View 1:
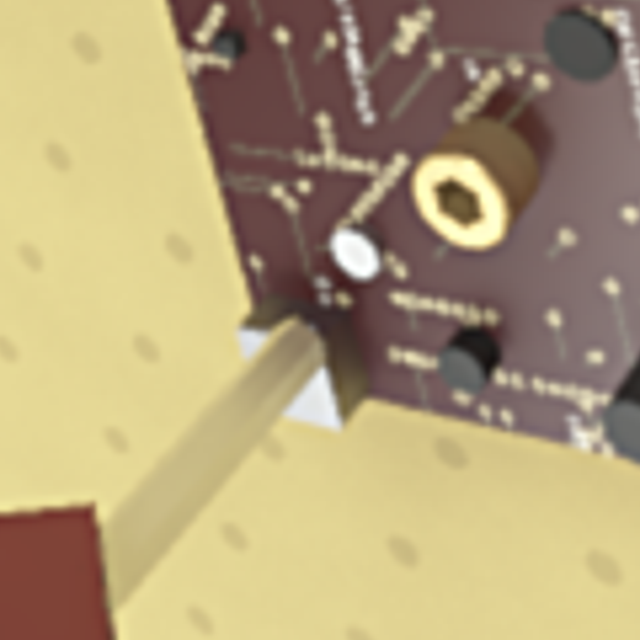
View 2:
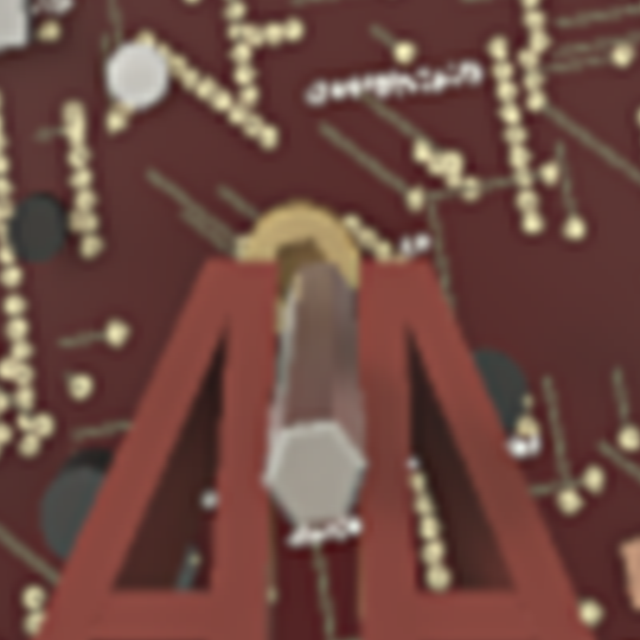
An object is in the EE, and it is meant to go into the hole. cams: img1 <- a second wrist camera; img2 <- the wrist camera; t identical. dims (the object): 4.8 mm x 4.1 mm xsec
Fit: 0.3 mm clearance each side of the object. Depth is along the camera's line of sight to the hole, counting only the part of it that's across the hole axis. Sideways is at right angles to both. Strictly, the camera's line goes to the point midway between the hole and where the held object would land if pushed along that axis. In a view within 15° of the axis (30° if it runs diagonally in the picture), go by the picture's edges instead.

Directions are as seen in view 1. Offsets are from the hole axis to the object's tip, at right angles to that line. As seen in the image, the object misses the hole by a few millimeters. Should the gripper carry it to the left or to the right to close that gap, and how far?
To the right, 2.1 mm
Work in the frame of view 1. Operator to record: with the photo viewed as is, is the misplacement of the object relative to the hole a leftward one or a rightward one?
Leftward
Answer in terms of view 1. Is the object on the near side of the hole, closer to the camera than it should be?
Yes
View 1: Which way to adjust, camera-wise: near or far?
Far.
